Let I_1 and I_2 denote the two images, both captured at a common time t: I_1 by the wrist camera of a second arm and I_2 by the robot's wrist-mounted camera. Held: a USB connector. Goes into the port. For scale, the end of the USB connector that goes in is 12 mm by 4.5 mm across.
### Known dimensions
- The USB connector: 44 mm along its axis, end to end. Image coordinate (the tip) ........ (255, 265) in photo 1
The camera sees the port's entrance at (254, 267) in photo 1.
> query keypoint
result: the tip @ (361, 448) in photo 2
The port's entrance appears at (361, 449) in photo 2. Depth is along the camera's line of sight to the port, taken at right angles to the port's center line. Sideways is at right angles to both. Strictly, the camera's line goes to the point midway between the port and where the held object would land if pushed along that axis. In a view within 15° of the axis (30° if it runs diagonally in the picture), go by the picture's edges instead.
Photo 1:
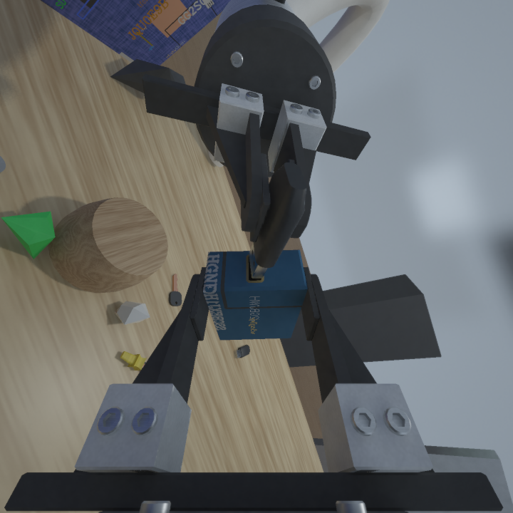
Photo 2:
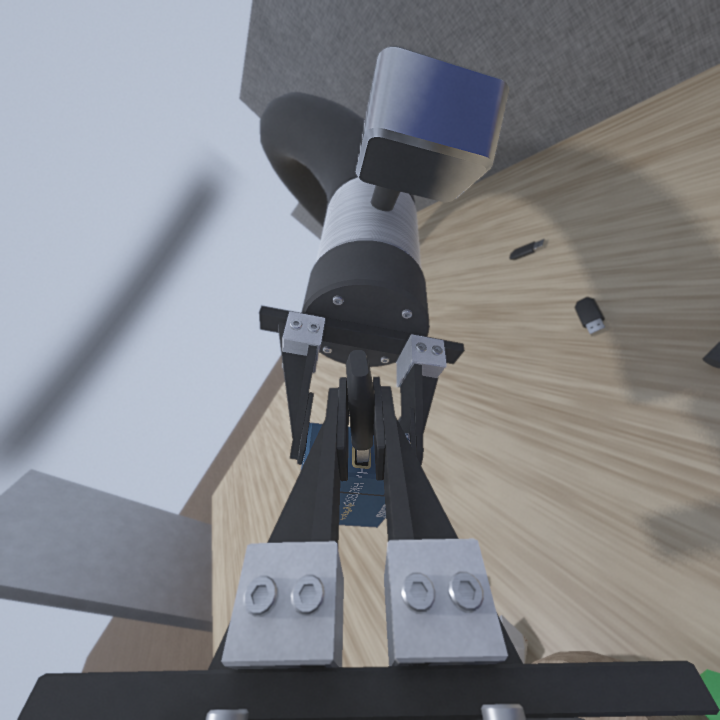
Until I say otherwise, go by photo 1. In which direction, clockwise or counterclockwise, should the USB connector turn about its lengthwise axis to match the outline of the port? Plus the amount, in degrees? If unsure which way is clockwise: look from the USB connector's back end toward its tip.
Clockwise, 5°
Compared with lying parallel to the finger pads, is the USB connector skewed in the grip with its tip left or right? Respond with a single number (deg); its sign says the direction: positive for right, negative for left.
0
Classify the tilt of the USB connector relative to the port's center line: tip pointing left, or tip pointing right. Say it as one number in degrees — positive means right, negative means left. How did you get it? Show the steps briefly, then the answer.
Tip at (255, 265)
30 mm back along its center line: (278, 213)
If it were straight, that would be at (255, 207)
The difference has a component of 22.5 px right
At about 3.24 px/mm, that's 22.5 / 3.24 = 6.9 mm
Its back end leans asin(6.9 / 30) = 13° that way, so its tip points left
Final answer: -13
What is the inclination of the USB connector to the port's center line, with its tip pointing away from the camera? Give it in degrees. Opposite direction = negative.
+3
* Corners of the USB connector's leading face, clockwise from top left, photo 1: (248, 253), (259, 254), (262, 278), (251, 278)
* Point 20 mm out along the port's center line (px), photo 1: (254, 234)
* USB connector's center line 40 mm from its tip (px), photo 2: (359, 372)
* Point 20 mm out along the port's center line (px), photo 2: (374, 421)
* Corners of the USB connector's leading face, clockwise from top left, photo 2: (354, 435), (365, 434), (369, 461), (357, 463)
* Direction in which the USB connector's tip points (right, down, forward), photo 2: [0.02, 0.73, 0.68]
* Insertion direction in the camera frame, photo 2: [-0.21, 0.67, 0.71]
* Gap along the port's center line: 1.4 mm
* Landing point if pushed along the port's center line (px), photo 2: (360, 449)
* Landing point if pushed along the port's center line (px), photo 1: (255, 267)
